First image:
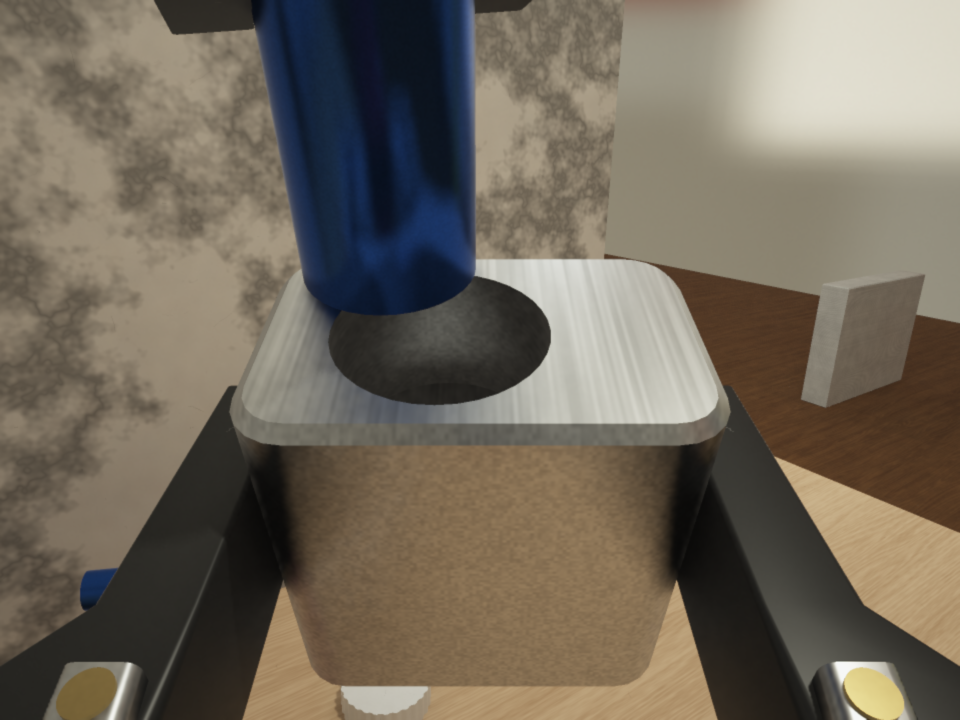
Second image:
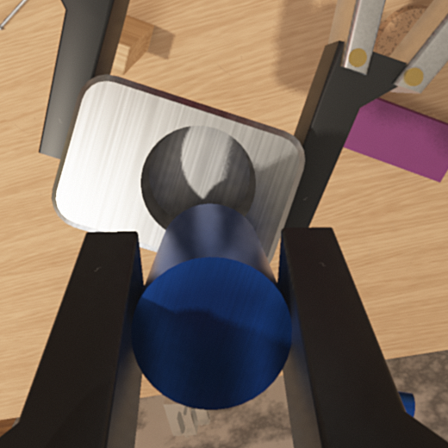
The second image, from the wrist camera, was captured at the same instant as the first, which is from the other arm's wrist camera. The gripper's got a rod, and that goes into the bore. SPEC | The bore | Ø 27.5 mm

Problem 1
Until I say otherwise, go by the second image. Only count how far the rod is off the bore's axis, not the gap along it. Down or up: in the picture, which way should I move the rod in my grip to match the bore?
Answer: up

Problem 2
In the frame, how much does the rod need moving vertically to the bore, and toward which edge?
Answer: 16.9 mm, toward the top edge

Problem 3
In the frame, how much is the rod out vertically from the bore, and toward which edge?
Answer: 16.9 mm, toward the bottom edge

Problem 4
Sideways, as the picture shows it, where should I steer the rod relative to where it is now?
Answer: Further left
